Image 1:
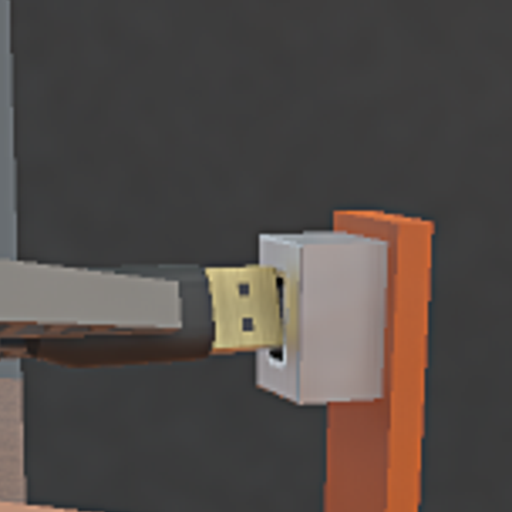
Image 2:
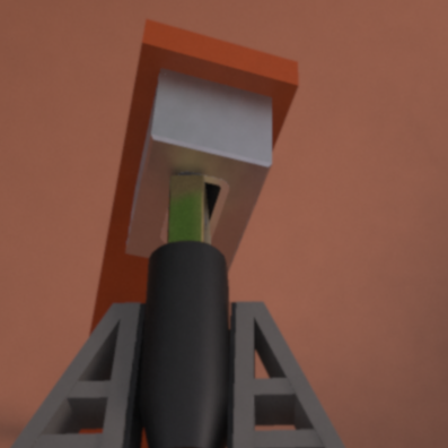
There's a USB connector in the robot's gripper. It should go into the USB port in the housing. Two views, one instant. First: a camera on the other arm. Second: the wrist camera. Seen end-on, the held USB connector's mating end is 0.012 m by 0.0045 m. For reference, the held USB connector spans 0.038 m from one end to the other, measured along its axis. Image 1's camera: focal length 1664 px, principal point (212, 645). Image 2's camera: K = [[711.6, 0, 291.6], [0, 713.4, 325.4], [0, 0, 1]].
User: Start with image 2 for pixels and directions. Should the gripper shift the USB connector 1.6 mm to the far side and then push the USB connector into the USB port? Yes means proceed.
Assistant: No. Tilt the USB connector's back end 2.8° left, pivoting on its tip. Roll it 17.4° clockwise, as seen from its back end. Then make that move, and guide it straight in.
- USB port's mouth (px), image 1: (277, 318)
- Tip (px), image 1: (273, 307)
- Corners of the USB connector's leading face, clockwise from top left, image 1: (263, 270), (275, 265), (284, 345), (272, 349)
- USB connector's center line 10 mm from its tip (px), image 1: (213, 311)
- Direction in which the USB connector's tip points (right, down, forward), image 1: [0.91, -0.13, 0.39]
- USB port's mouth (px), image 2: (193, 213)
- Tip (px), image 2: (191, 206)
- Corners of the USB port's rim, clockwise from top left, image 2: (184, 177), (221, 185), (201, 245), (167, 238)
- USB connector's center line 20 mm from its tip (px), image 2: (188, 326)
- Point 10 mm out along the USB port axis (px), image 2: (188, 268)
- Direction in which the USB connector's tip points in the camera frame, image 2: [-0.07, -0.82, 0.57]
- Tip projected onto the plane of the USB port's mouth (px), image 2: (191, 204)
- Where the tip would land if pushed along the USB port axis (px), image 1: (275, 307)
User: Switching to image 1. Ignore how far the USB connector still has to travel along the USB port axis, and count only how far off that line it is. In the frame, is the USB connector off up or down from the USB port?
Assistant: up
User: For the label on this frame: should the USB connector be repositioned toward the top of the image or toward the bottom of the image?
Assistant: Bottom
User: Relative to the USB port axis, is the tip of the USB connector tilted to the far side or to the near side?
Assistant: Far side
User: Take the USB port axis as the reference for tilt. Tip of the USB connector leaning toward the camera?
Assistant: No
